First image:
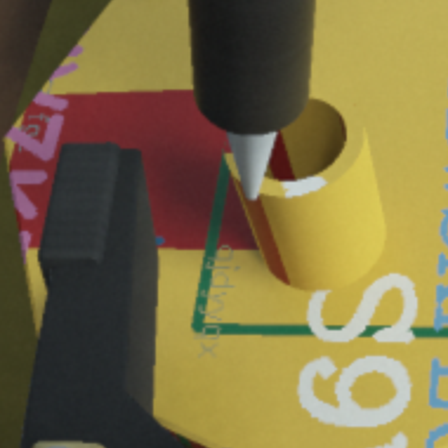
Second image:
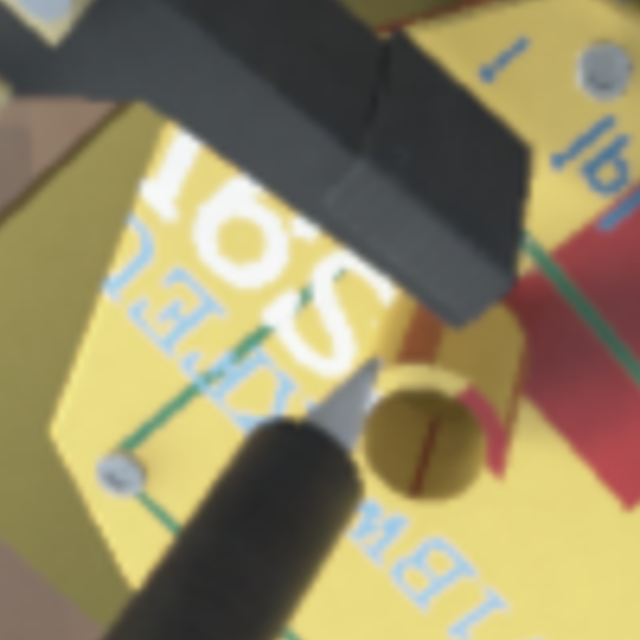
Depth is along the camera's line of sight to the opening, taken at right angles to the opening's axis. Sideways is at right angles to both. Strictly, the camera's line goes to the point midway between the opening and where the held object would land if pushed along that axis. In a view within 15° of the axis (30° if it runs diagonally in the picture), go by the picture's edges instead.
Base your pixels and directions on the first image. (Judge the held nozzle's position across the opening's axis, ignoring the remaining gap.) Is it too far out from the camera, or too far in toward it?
Too far in toward the camera, 7.9 mm.

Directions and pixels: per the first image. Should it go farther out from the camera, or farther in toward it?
Farther out from the camera, 7.9 mm.

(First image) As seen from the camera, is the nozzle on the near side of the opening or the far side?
near

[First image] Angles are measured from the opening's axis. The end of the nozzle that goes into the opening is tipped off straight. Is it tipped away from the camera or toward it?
away

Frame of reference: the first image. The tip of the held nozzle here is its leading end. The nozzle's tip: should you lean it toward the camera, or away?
toward

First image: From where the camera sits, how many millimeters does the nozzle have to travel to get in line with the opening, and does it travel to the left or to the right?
6.8 mm, to the right

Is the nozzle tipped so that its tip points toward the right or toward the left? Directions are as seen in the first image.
Its tip points toward the left.

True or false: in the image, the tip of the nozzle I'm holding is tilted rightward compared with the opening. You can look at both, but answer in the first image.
False

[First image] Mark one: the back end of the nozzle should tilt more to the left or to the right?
left
